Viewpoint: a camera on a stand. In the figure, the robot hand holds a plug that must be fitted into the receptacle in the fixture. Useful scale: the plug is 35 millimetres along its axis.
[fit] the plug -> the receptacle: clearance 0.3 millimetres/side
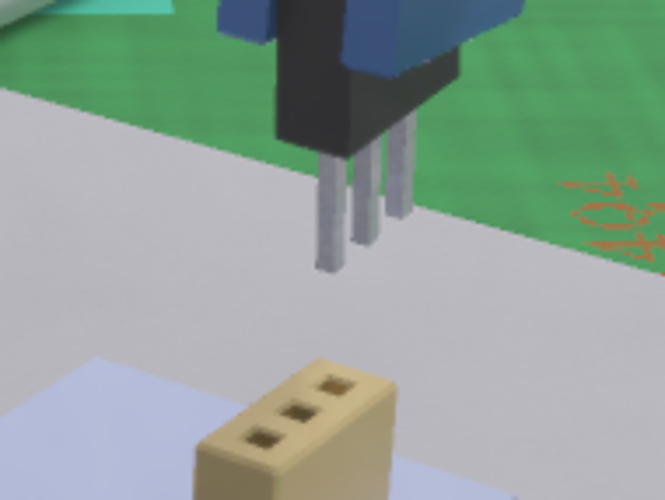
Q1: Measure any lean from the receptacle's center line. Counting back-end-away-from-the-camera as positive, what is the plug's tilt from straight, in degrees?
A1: -3.5 degrees
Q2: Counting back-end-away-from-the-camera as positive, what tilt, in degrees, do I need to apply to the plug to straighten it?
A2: 3.5 degrees
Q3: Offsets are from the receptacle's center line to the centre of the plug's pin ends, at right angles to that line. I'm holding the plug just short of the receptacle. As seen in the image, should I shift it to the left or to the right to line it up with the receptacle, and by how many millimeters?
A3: To the left, 4 mm
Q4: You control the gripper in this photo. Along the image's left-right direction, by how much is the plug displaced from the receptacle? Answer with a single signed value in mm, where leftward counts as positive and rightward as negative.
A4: -4 mm
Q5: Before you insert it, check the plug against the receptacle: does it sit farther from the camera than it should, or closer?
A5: Farther
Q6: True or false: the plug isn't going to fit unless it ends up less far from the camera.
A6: True
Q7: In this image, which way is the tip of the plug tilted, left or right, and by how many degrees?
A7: Right, 1.9 degrees
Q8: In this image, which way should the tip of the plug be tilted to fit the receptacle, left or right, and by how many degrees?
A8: Left, 1.9 degrees
